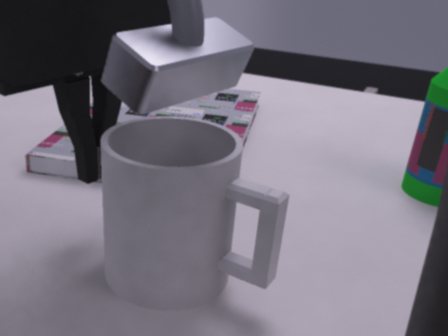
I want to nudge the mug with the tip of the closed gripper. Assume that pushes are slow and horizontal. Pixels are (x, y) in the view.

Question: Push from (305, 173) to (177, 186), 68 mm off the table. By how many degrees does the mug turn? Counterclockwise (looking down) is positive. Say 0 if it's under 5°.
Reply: -43
